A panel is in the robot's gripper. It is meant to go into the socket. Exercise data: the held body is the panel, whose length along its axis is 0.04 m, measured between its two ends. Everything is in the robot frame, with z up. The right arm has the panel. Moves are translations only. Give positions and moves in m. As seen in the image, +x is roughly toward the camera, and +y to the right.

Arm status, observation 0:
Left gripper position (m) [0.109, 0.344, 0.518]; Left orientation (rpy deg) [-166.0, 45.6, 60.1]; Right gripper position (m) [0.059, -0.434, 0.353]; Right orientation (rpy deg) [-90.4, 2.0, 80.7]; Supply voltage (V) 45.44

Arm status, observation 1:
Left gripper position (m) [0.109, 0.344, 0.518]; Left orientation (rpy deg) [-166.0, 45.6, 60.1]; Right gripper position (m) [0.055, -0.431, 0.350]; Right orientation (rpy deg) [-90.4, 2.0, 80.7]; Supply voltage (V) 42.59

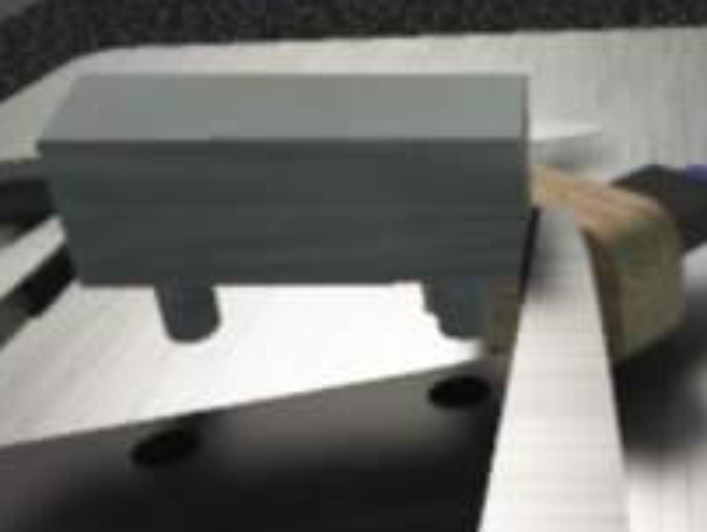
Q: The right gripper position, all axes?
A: [0.055, -0.431, 0.350]
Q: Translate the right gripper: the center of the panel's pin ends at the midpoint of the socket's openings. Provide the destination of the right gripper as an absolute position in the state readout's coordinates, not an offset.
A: [0.070, -0.433, 0.344]
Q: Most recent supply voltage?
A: 42.59 V
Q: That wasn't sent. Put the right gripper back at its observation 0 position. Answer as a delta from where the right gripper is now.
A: [0.004, -0.003, 0.003]
